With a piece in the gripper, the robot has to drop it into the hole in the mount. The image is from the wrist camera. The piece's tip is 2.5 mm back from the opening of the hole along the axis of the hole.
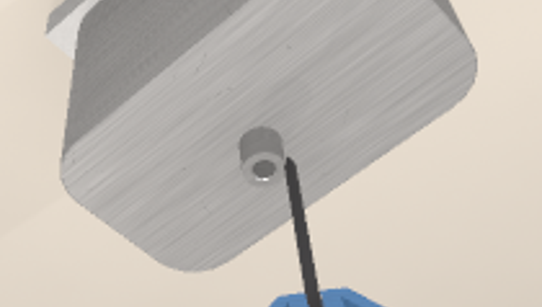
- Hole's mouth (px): (264, 170)
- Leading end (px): (288, 156)
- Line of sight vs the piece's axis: 32.9°
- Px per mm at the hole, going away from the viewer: 4.6
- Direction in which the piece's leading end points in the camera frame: [-0.03, -0.52, 0.86]
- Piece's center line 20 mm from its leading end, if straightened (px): (303, 239)
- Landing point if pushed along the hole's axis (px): (286, 147)
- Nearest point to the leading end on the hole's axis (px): (265, 179)
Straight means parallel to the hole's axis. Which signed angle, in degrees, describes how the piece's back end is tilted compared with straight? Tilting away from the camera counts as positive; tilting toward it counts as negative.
-5.6°
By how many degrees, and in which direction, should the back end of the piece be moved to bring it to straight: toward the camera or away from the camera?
5.6°, away from the camera
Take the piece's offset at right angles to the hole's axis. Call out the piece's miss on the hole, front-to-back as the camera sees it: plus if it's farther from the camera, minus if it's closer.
-4.1 mm
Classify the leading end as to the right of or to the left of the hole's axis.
Right
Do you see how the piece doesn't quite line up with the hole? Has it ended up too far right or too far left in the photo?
It's ended up too far right.
